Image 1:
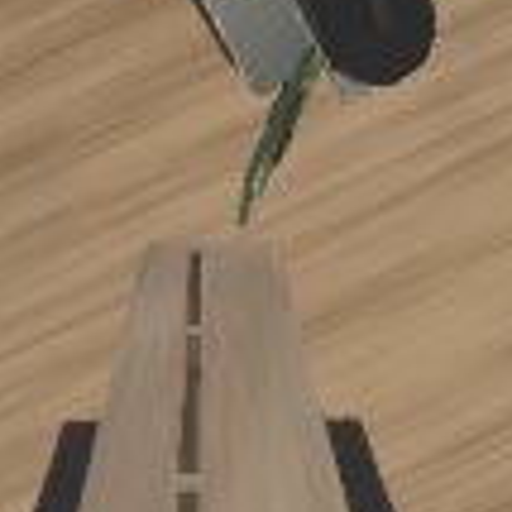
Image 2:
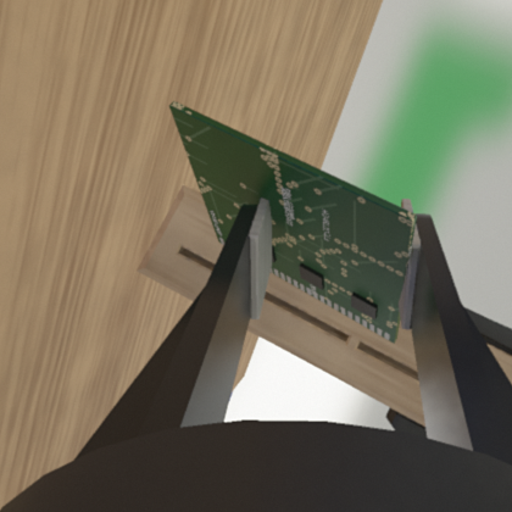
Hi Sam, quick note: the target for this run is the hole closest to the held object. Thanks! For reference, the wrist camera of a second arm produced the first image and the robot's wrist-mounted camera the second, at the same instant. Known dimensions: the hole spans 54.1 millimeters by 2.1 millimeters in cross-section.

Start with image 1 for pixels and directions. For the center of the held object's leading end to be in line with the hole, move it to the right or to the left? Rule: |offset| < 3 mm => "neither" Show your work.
Leading end at (244, 203), hole at (195, 281)
Gap along the axis ≈ 15.2 mm
Pushed straight in, it lands at (245, 292)
Its miss has a component of 49.4 px to the right
Scale that way ≈ 5.85 px/mm
Offset = 49.4 / 5.85 = 8.4 mm
Answer: Left

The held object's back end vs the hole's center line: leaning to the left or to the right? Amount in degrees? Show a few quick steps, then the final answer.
Leading end at (244, 203)
20 mm back along its center line: (296, 98)
If it were straight, that would be at (244, 82)
The difference has a component of 53.9 px to the right
At about 6.06 px/mm, that's 53.9 / 6.06 = 8.9 mm
Its back end leans asin(8.9 / 20) = 26° that way, so its leading end points to the left
Answer: 26° right

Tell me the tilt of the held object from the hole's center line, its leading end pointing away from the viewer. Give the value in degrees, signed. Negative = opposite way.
-20

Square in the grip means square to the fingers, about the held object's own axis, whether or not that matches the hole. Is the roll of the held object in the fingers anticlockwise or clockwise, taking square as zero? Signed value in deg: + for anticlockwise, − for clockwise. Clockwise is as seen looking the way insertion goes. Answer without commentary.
-29

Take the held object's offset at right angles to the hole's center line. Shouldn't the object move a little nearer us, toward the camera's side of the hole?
No

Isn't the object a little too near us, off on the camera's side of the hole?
Yes

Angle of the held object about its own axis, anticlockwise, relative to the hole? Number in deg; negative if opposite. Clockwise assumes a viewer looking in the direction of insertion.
-5

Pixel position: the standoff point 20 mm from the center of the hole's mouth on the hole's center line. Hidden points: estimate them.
(194, 167)

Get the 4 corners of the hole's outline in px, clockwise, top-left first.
(191, 248), (202, 248), (200, 323), (187, 323)

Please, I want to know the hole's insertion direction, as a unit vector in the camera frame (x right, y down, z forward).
[0.01, 0.97, 0.23]

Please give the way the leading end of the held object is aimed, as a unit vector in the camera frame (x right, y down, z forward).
[-0.44, 0.89, -0.10]

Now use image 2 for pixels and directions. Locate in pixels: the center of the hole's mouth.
(262, 293)

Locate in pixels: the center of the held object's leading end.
(301, 287)

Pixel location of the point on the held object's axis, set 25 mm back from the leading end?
(293, 236)

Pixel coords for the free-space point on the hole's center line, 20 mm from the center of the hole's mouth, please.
(255, 304)

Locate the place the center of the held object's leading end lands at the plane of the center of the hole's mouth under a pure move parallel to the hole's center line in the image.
(302, 281)

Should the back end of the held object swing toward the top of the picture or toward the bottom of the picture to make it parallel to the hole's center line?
Down

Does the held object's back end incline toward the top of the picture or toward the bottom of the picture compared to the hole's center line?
Up
